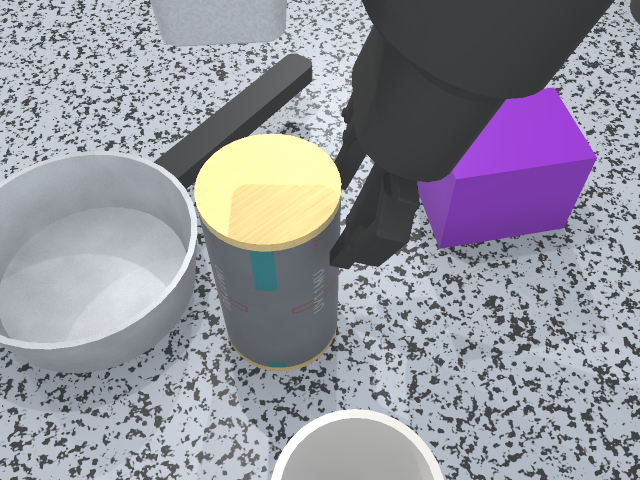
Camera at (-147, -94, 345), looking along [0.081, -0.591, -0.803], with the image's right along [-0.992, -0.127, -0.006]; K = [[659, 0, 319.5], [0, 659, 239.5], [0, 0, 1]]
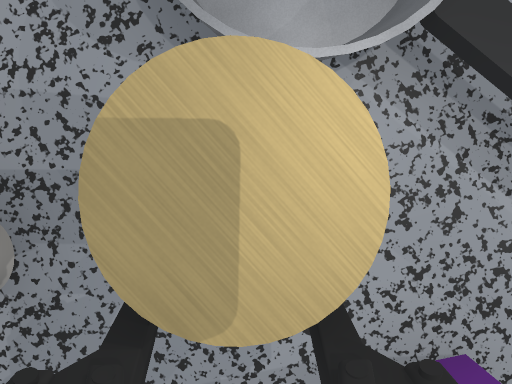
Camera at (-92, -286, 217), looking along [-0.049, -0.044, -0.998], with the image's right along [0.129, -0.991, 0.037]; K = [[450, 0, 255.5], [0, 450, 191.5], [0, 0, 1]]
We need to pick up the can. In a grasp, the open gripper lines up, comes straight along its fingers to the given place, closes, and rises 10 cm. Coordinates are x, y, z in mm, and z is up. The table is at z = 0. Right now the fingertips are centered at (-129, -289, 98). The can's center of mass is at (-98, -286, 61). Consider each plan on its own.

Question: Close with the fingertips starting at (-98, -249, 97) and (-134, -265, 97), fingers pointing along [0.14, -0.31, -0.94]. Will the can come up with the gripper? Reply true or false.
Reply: false

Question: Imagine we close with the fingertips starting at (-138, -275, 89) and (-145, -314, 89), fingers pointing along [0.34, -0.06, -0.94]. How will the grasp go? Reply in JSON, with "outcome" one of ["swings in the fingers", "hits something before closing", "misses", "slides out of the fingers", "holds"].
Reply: {"outcome": "misses"}
